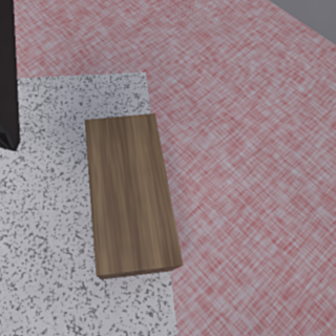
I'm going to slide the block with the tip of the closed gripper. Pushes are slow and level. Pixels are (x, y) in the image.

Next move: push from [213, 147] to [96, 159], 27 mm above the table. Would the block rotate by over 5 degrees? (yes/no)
yes
